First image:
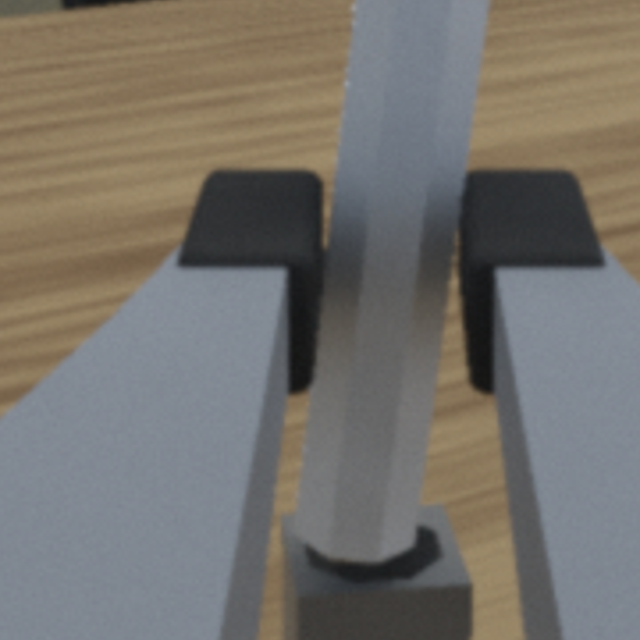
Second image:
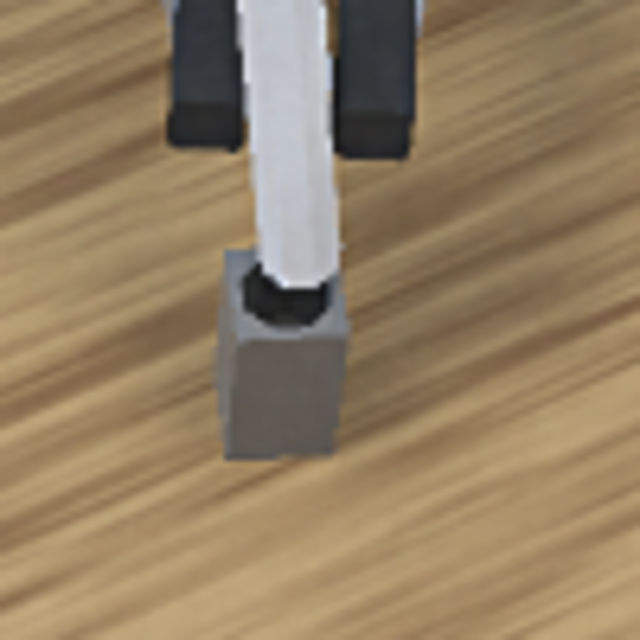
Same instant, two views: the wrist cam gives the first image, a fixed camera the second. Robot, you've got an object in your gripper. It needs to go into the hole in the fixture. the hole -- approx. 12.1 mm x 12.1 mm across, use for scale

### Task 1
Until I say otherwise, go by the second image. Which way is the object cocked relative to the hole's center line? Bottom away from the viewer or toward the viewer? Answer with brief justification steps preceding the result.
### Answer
Bottom at (301, 259)
30 mm back along its center line: (289, 108)
If it were straight, that would be at (317, 121)
The difference has a component of 11.4 px away from the viewer
At about 6.12 px/mm, that's 11.4 / 6.12 = 1.9 mm
Its rear end leans asin(1.9 / 30) = 4° that way, so its bottom points toward the viewer
Answer: toward

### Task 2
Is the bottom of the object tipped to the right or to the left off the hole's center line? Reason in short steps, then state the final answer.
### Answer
Bottom at (301, 259)
30 mm back along its center line: (289, 108)
If it were straight, that would be at (317, 121)
The difference has a component of 28.7 px to the left
At about 7.79 px/mm, that's 28.7 / 7.79 = 3.7 mm
Its rear end leans asin(3.7 / 30) = 7° that way, so its bottom points to the right
Answer: right

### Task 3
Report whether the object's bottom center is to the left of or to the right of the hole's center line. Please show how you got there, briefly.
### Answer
Bottom at (301, 259), hole at (286, 291)
Gap along the axis ≈ 3.2 mm
Pushed straight in, it lands at (299, 273)
Its miss has a component of 11.1 px to the right
Scale that way ≈ 7.46 px/mm
Offset = 11.1 / 7.46 = 1.5 mm
Answer: right

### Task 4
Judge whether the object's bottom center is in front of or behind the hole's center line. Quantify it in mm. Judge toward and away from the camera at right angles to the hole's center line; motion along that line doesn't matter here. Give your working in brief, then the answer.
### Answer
The second image: bottom at (301, 259), hole at (286, 291)
The first image: bottom at (353, 532), hole at (373, 547)
Let g be the gap along the axis, d the offset away from the second image's camera, and s the offset to the right in the second image
s ≈ 1.5 mm
In the second image it looks 4.5 mm out along the axis: 0.59 g + 0.81 d = 4.5
In the first image it looks 1.3 mm out along the axis: 0.89 g - 0.46 d + 0.03 s = 1.3
Solving: g = 3.1 mm, d = 3.3 mm
Answer: behind, 3.3 mm

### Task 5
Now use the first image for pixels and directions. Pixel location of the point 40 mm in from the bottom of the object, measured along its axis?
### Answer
(408, 101)

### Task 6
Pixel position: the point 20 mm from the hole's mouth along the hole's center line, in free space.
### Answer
(372, 337)

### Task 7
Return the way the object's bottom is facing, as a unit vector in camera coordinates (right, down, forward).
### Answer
[-0.12, 0.95, 0.28]

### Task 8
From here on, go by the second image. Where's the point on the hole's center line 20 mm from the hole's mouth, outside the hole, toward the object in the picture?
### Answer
(296, 202)

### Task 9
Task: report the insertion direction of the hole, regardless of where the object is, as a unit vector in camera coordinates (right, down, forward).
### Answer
[0.00, 0.56, 0.83]

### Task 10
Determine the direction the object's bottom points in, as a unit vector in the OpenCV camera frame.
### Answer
[0.11, 0.62, 0.78]

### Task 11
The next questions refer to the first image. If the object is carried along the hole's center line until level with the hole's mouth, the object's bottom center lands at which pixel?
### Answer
(353, 565)
